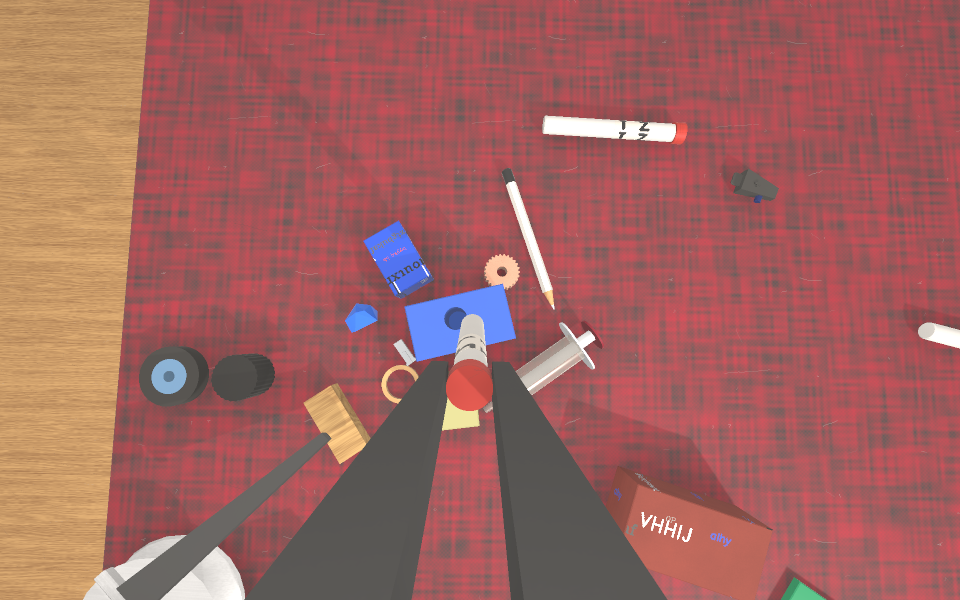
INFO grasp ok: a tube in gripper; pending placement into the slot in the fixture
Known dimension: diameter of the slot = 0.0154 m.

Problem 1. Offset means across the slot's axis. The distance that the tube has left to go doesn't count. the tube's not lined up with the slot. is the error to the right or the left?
to the right
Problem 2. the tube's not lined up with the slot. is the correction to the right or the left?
to the left
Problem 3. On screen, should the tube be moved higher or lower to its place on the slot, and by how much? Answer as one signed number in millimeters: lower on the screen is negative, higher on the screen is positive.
+5 mm
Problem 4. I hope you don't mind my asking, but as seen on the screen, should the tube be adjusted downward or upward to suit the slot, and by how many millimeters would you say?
Upward, 5 mm
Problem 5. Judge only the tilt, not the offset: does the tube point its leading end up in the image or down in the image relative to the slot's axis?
up
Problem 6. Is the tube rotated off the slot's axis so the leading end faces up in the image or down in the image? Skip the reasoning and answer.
up
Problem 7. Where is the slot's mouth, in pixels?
(455, 318)
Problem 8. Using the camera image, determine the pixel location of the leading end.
(472, 324)
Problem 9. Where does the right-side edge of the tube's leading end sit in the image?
(482, 324)
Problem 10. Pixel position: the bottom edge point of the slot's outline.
(455, 329)
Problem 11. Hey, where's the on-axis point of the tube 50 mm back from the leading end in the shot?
(471, 344)
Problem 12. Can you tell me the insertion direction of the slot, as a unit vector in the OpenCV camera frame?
[-0.01, 0.09, 1.00]
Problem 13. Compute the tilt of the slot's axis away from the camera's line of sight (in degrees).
4°
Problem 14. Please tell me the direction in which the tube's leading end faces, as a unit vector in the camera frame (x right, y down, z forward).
[-0.01, -0.14, 0.99]
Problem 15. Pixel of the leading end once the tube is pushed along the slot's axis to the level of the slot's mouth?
(472, 326)
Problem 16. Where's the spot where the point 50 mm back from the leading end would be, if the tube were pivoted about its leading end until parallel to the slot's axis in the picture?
(471, 322)
